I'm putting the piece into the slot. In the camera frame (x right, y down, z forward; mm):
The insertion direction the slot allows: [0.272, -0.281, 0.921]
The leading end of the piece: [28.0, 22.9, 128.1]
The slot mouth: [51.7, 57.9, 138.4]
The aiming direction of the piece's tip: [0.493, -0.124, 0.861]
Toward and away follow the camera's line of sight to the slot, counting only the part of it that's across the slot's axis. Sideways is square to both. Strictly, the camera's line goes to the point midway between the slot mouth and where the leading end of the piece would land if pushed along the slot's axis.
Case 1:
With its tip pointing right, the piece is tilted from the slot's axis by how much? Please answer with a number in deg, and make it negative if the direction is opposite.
+13
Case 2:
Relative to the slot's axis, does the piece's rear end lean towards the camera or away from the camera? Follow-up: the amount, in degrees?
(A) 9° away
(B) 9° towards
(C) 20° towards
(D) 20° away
B
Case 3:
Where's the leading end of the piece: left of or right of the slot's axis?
Left
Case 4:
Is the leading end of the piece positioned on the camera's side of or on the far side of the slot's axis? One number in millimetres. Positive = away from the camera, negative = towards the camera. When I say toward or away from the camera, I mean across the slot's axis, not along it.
-38.3
